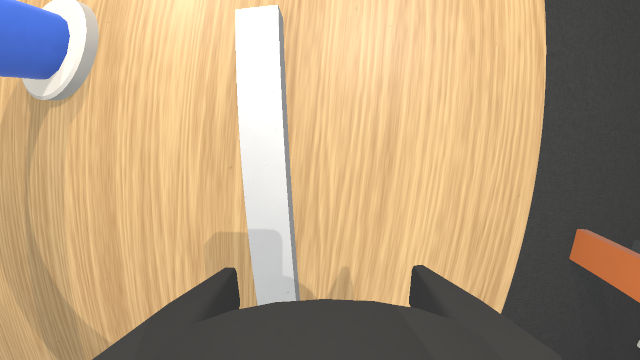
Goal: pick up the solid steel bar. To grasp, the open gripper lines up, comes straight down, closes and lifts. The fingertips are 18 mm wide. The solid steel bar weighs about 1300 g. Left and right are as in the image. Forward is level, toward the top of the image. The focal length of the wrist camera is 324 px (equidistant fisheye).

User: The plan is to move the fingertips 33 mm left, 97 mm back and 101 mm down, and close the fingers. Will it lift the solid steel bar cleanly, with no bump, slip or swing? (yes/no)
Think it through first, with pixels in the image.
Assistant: Open fingertips: (239, 330) and (323, 333)
Their height above the table: 6 mm
Way in: clear.
The fingers overlap it by 21 mm from their tips.
Width at the pads: 26 mm
Once gripped, the pads press on it head-on.
Weight: about 1300 g
Center of mass: (269, 191), 115 mm horizontally from the middle of where it's gripped
That's more twist than the pads can resist.
Answer: no

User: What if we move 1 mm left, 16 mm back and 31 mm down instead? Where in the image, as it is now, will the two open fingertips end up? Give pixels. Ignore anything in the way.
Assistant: (254, 286) and (390, 285)

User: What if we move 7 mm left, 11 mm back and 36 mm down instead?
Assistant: (242, 272) and (376, 272)

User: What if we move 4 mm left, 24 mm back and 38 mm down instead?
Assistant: (251, 293) and (380, 292)

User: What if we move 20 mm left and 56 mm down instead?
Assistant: (228, 238) and (349, 238)
